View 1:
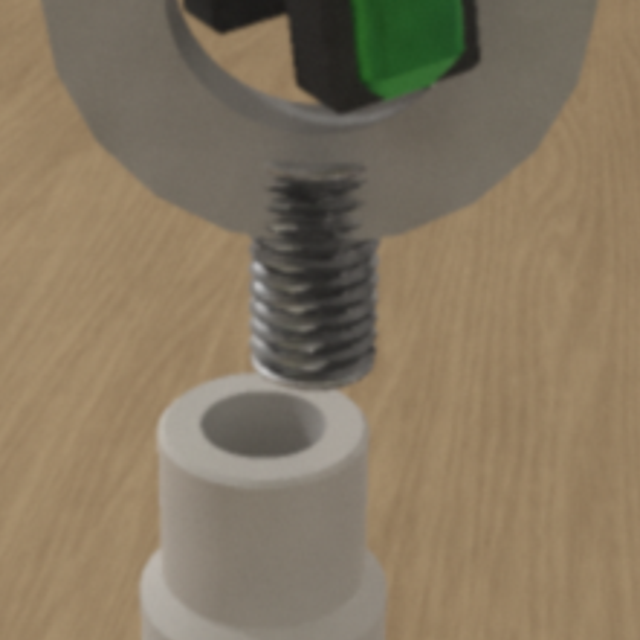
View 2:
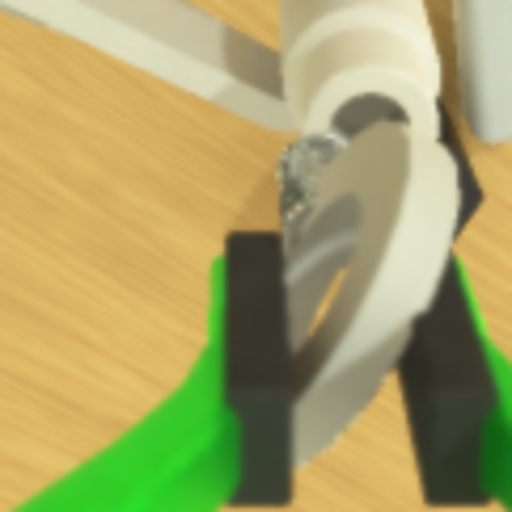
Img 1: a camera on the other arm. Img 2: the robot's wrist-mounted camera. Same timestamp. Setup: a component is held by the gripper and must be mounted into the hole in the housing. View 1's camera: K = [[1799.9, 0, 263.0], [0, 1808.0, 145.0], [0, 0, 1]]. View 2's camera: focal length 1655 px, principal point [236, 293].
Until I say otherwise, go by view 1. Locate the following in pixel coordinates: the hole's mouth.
[263, 423]
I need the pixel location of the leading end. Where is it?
[313, 361]
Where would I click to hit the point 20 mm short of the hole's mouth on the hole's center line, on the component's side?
[263, 143]
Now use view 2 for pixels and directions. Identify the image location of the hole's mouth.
[369, 130]
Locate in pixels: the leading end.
[318, 167]
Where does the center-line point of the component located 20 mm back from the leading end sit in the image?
[327, 267]
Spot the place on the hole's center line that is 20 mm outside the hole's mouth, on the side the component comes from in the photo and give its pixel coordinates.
[385, 222]
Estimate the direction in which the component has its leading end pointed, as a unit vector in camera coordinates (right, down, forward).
[0.00, -0.51, 0.86]
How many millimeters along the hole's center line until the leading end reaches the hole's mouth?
7.4 mm
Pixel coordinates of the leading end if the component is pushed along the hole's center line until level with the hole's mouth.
[314, 135]
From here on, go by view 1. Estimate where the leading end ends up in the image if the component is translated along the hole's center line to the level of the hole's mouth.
[311, 462]
